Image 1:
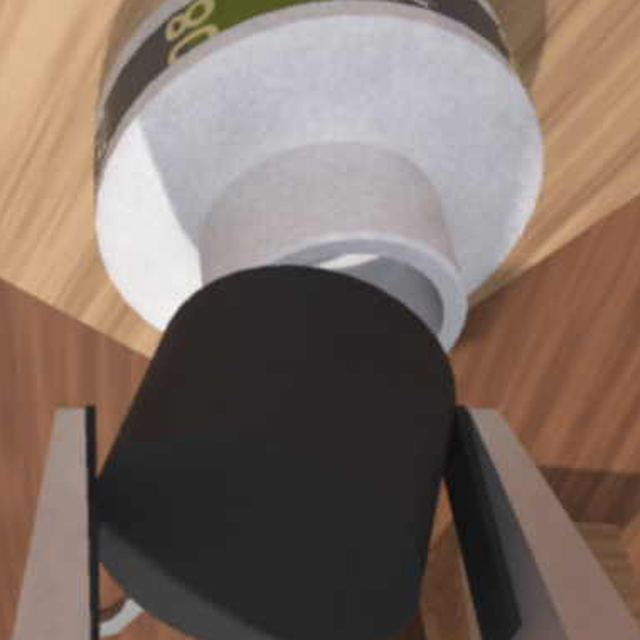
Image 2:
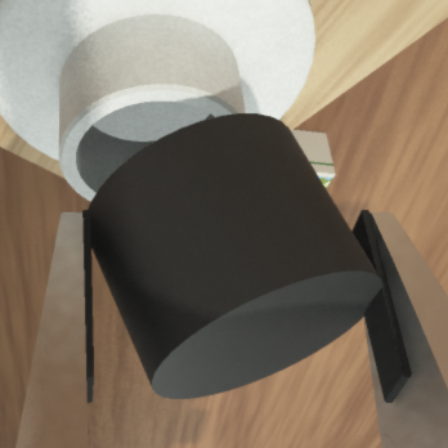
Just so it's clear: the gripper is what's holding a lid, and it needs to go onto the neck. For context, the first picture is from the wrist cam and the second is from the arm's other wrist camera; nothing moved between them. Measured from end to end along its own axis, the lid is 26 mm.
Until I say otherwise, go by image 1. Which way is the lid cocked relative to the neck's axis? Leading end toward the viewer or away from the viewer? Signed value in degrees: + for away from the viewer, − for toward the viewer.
11
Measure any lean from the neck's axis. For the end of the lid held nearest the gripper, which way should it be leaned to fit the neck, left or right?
right
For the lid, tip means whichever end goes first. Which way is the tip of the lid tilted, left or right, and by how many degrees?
Right, 17 degrees
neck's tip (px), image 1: (335, 332)
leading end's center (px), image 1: (301, 386)
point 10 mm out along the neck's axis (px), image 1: (348, 398)
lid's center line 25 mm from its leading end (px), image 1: (249, 550)
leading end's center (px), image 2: (189, 189)
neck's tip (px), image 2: (153, 158)
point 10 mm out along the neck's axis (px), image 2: (157, 208)
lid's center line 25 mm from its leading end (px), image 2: (263, 334)
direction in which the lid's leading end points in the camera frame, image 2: [-0.34, -0.83, 0.45]
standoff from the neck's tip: 7.3 mm
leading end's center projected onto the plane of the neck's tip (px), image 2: (185, 153)
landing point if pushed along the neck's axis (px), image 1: (293, 338)
